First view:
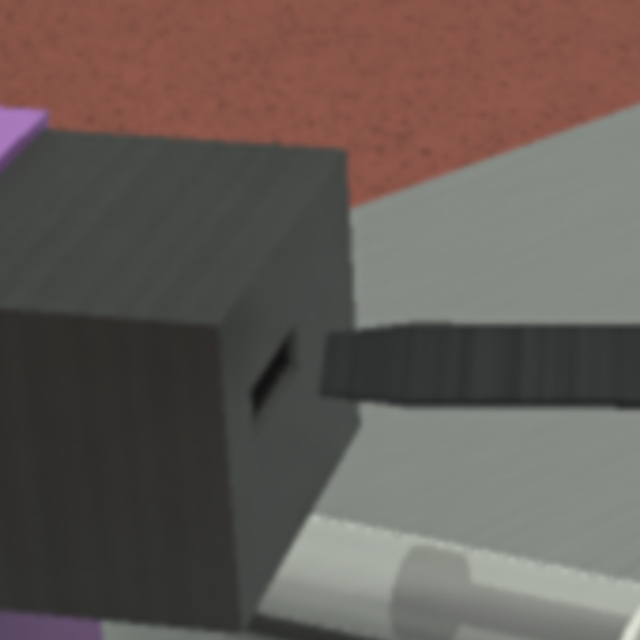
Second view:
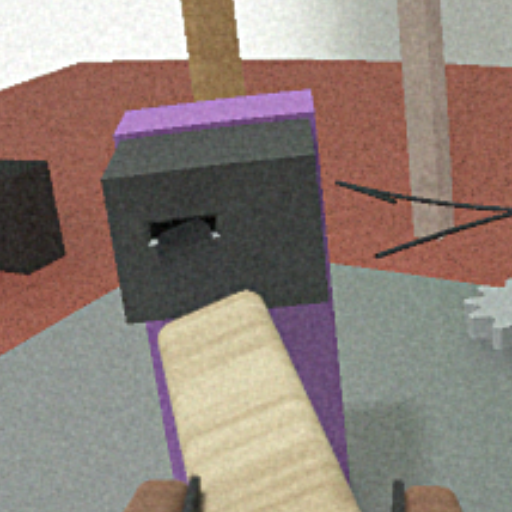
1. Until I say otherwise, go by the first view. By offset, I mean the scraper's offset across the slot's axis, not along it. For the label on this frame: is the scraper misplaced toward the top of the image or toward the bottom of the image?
Top
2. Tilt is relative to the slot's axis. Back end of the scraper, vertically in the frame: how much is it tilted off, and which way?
4°, up
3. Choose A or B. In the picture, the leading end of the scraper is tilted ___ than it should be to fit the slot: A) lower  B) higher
A
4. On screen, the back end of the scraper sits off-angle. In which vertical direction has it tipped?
Up
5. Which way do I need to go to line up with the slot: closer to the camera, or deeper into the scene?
Deeper into the scene.
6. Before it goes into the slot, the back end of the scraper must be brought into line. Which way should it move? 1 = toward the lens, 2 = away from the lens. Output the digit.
1
